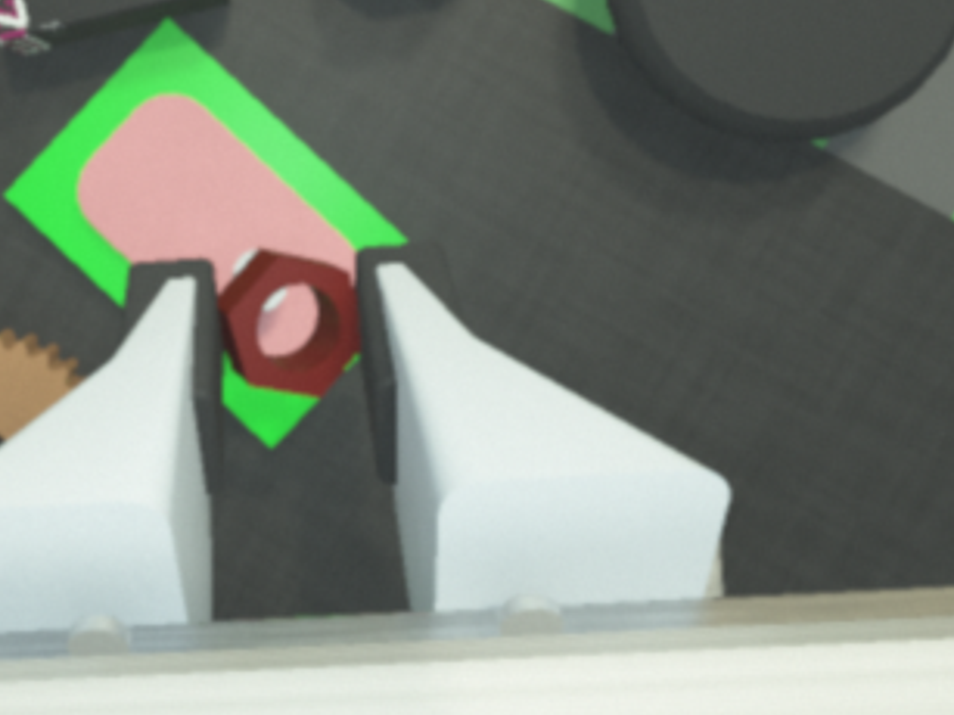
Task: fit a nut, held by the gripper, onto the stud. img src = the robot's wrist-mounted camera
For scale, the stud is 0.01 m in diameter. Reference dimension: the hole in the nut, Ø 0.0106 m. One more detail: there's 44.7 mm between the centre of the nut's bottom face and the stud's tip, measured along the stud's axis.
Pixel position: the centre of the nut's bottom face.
(277, 314)
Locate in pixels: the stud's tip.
(259, 283)
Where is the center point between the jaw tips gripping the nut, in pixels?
(287, 300)
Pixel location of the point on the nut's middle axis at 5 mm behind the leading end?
(290, 322)
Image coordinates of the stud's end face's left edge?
(231, 283)
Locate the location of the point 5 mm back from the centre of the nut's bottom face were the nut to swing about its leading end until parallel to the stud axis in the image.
(277, 320)
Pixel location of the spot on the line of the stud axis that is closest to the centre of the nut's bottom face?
(253, 323)
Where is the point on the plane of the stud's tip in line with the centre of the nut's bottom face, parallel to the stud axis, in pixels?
(277, 277)
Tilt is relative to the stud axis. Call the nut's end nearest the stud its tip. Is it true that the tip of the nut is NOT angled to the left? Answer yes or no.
no
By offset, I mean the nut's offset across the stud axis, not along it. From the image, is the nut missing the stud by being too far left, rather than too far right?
No
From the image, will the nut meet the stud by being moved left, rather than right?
Yes
